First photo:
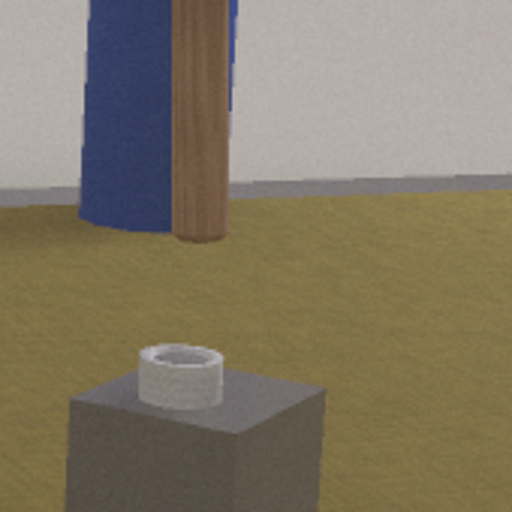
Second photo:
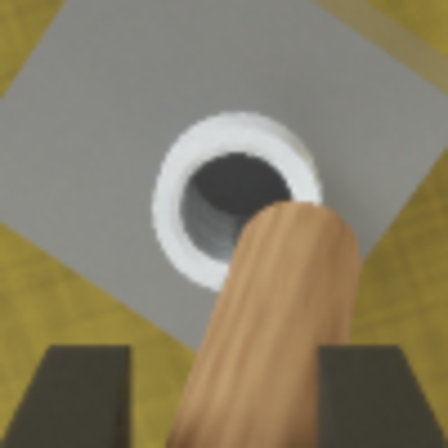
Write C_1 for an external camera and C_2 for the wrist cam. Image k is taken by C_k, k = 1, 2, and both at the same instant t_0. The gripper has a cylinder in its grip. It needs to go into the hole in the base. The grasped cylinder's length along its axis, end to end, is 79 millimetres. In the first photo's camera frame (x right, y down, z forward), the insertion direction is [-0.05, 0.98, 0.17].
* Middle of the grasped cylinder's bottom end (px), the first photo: [200, 240]
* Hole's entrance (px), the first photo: [181, 355]
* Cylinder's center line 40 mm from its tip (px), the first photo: [199, 54]
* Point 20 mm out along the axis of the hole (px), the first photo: [186, 266]
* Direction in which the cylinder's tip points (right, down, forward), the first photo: [0.01, 0.99, 0.11]
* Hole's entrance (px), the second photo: [236, 211]
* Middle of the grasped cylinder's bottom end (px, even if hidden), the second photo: [298, 255]
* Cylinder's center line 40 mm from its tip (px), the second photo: [262, 398]
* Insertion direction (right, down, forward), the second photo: [0.03, -0.28, 0.96]
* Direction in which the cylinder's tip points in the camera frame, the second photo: [0.11, -0.33, 0.94]
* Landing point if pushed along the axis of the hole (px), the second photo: [298, 196]
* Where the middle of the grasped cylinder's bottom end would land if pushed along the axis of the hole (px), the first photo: [192, 364]

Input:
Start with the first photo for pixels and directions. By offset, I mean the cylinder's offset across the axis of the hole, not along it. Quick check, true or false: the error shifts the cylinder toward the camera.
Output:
True

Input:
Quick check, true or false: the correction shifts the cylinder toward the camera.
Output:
False

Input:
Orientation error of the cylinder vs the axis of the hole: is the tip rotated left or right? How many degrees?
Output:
Right, 3°

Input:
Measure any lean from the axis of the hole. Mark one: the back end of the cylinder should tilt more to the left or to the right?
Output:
right

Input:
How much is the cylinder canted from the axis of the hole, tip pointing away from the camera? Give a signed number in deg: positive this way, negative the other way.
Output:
-4

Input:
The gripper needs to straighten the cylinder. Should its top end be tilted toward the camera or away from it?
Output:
toward
